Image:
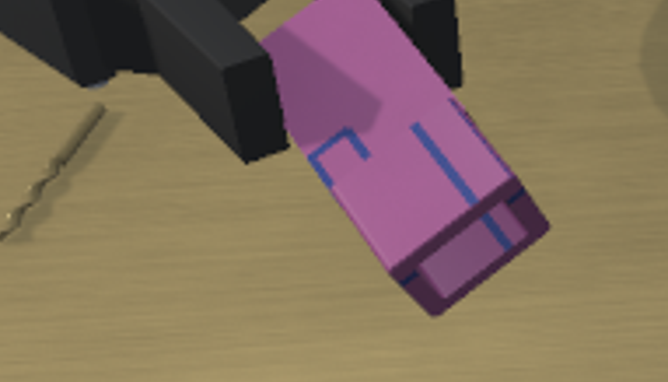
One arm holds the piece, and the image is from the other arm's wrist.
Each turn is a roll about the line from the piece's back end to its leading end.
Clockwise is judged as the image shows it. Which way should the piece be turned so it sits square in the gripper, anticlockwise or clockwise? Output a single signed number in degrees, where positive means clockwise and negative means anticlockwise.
26
